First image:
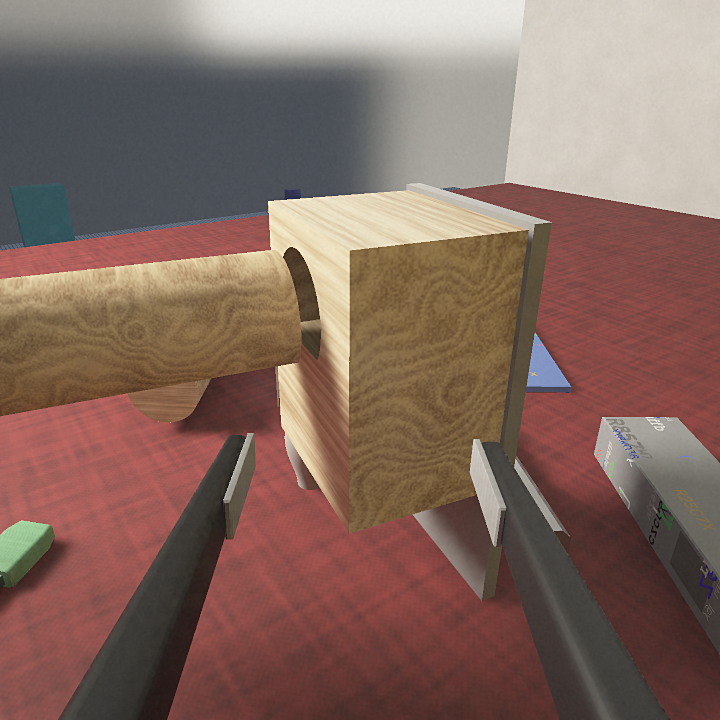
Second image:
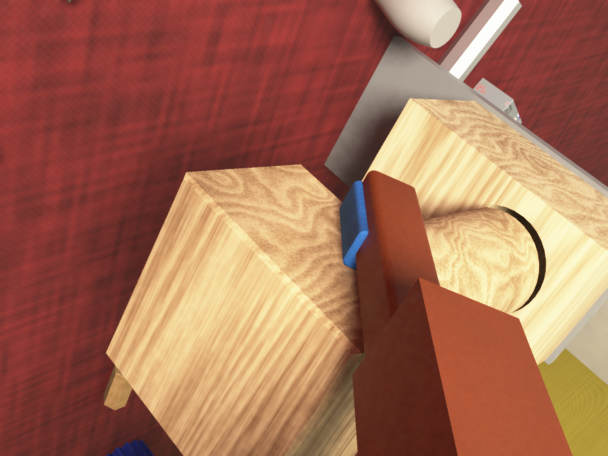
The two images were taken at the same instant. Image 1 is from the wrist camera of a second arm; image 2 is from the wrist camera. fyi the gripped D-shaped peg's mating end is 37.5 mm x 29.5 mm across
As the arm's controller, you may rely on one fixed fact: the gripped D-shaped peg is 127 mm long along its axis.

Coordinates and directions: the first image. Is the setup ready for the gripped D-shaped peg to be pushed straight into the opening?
Yes. It's lined up and straight, so guide it straight in.
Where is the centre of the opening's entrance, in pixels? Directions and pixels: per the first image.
(298, 309)
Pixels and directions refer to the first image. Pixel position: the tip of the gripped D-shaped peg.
(281, 311)
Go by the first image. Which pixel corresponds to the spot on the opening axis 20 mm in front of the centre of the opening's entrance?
(235, 318)
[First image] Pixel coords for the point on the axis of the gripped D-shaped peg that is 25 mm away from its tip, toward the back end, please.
(199, 323)
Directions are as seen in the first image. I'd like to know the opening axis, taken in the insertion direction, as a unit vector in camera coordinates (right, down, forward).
[0.91, -0.18, 0.36]
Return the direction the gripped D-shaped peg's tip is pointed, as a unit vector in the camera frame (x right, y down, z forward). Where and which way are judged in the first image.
[0.92, -0.17, 0.36]
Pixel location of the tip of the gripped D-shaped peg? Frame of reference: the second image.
(484, 262)
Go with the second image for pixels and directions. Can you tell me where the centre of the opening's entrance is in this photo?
(491, 259)
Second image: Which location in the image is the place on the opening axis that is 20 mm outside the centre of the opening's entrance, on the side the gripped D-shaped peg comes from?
(464, 269)
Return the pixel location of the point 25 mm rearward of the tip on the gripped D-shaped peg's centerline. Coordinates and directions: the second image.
(449, 274)
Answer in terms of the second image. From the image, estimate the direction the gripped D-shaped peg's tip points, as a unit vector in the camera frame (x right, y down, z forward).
[0.63, -0.11, 0.77]
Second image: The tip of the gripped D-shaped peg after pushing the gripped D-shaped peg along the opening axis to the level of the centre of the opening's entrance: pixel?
(491, 259)
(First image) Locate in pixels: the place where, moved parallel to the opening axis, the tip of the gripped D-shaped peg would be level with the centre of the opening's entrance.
(298, 308)
